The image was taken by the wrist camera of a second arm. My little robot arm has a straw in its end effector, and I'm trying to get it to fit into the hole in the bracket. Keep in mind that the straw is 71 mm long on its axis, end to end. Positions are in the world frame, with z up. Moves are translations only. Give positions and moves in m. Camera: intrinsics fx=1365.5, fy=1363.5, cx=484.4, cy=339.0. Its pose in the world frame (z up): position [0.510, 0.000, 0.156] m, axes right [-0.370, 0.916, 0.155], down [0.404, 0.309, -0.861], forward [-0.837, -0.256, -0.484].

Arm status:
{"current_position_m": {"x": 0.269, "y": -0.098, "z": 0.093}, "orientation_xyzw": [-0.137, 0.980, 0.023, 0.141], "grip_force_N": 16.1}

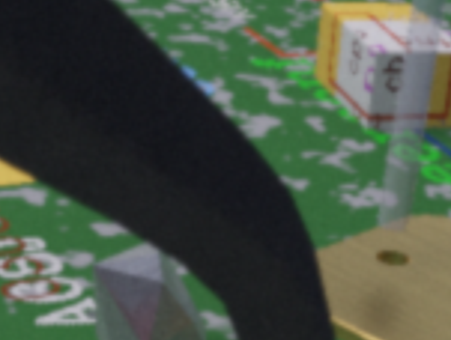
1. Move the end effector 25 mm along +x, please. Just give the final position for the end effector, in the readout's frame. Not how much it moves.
{"x": 0.294, "y": -0.098, "z": 0.093}
